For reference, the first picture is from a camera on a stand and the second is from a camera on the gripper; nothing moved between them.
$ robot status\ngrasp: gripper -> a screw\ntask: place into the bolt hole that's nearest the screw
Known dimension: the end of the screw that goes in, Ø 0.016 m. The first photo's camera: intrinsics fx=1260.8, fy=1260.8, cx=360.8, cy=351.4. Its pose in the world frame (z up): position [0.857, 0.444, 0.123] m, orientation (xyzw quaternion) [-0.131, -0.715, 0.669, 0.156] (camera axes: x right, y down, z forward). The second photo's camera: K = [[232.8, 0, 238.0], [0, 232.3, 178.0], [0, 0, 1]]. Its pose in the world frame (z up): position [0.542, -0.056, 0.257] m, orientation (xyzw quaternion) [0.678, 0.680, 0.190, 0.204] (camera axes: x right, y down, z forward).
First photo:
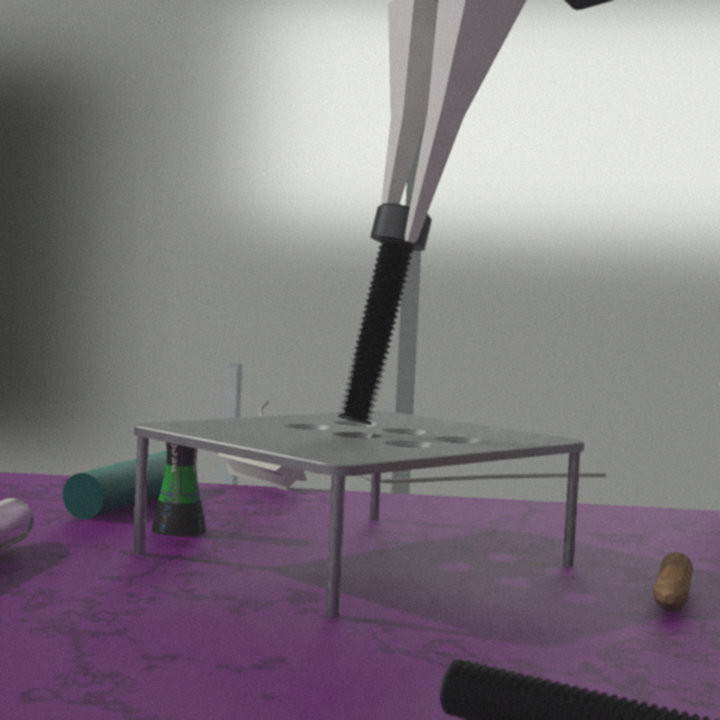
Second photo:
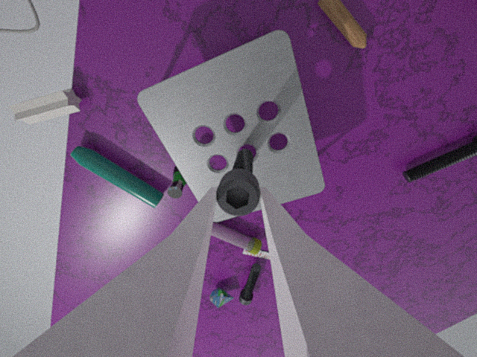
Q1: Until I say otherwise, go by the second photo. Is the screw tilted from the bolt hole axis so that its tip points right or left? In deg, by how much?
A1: Right, 2°
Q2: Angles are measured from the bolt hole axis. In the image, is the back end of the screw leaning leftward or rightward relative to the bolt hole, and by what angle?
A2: Leftward, 2°
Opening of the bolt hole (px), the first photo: (356, 435)
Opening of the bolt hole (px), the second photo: (247, 153)
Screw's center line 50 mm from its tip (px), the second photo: (242, 172)
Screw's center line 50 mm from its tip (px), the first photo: (381, 309)
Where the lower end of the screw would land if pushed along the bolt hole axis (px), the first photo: (353, 434)
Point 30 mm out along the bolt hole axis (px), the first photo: (359, 365)
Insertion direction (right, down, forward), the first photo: [-0.05, 1.00, 0.06]
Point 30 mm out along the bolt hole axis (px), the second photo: (247, 169)
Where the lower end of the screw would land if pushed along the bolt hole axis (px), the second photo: (245, 154)
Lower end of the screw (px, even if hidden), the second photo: (245, 156)
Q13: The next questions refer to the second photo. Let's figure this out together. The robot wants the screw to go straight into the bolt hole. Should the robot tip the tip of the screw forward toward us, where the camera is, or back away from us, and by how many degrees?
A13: Forward toward us, 13 degrees.
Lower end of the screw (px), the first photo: (354, 421)
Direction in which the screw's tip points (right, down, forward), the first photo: [-0.23, 0.97, -0.08]
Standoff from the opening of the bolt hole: 5.7 mm
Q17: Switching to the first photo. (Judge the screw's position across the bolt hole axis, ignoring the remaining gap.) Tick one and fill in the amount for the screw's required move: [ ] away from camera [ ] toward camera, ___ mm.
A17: Toward camera, 2.0 mm
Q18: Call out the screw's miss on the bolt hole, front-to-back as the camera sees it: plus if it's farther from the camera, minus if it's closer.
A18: +2.0 mm
